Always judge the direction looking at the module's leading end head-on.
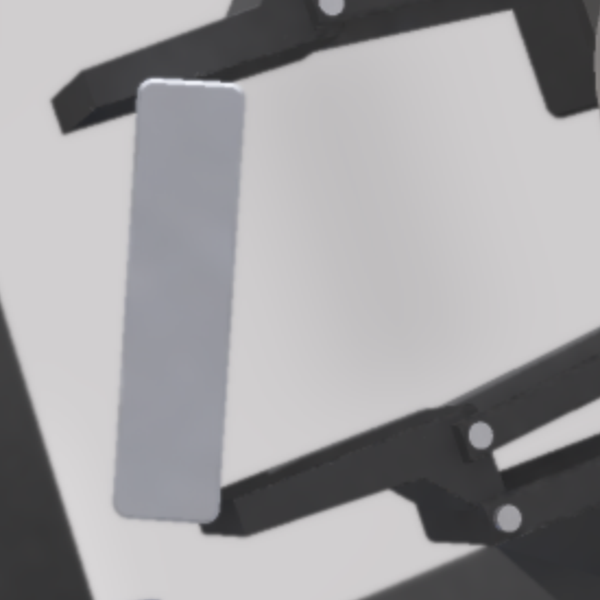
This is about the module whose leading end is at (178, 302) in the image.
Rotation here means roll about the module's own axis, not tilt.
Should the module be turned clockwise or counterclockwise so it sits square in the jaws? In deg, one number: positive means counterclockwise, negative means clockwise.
+22.9
